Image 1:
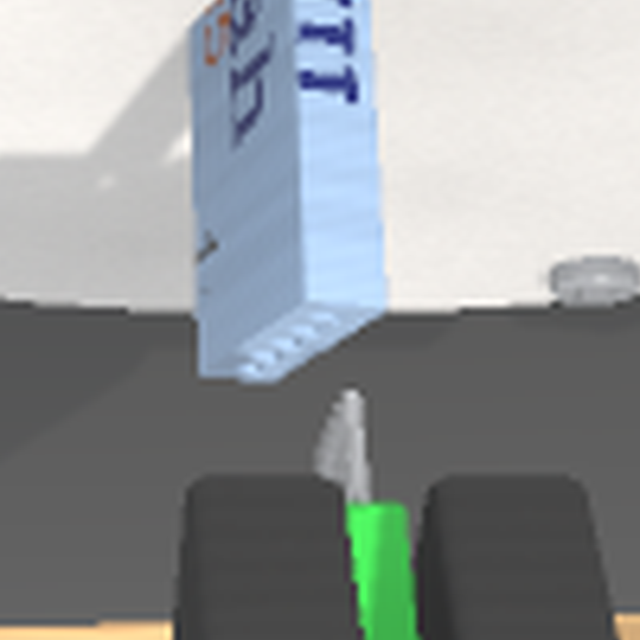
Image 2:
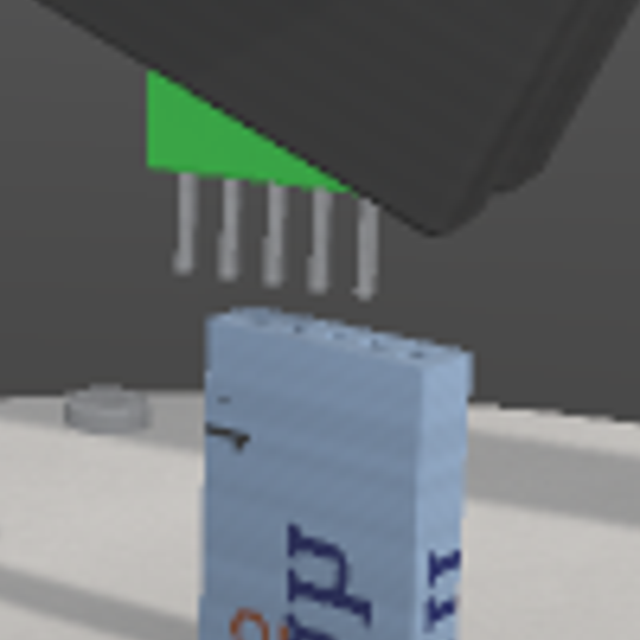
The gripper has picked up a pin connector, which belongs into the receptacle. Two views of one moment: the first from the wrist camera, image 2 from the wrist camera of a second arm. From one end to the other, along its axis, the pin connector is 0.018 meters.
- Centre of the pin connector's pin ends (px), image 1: (336, 419)
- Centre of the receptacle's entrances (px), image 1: (288, 343)
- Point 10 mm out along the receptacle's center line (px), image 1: (297, 540)
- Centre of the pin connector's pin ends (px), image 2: (274, 282)
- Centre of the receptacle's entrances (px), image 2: (336, 335)
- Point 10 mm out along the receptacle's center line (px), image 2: (343, 155)
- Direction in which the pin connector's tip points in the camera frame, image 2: [0.01, 0.96, 0.27]
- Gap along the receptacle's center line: 3.3 mm
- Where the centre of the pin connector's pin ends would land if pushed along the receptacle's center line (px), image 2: (272, 340)
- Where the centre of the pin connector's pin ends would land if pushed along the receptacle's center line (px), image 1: (333, 357)
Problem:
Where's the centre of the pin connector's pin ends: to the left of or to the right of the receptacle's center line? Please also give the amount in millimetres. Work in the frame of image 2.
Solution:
3.4 mm left
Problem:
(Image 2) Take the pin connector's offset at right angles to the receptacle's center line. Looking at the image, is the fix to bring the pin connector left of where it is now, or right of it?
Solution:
The fix is to bring it right.
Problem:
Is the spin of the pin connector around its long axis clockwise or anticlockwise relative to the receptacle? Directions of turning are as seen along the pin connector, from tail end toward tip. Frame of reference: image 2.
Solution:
Anticlockwise
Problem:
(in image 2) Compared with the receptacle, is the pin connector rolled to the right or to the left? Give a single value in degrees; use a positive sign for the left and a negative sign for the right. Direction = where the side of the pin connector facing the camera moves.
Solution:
-16.5
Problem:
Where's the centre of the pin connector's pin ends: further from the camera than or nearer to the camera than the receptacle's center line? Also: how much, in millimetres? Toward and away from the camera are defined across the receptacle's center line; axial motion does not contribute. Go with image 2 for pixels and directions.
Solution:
1.6 mm nearer
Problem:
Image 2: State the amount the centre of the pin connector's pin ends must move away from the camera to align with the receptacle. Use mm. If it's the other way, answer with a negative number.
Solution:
+1.6
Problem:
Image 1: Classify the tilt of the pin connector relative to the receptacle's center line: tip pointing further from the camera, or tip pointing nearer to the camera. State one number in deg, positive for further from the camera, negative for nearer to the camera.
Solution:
+0.8
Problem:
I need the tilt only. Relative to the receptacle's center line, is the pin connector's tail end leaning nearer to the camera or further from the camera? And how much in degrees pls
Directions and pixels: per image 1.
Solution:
0.8° nearer
